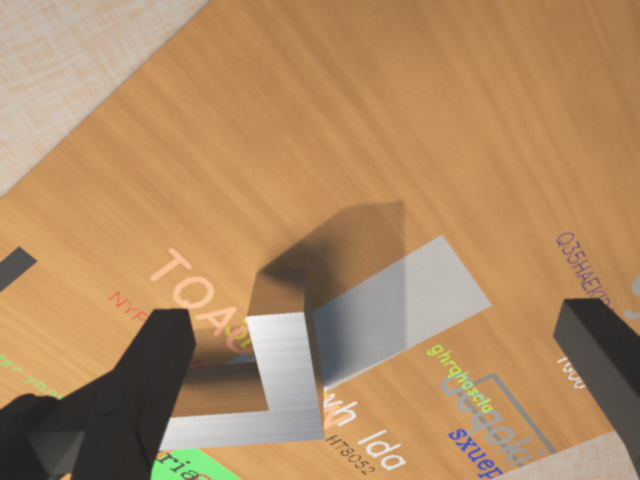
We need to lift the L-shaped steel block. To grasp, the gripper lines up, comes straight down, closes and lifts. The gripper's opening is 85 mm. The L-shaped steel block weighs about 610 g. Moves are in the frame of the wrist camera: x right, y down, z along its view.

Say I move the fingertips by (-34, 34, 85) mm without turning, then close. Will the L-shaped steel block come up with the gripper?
Yes

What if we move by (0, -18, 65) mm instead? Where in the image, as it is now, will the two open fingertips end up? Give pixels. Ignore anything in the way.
(241, 246) and (465, 240)

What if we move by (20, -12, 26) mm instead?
(285, 269) and (579, 262)
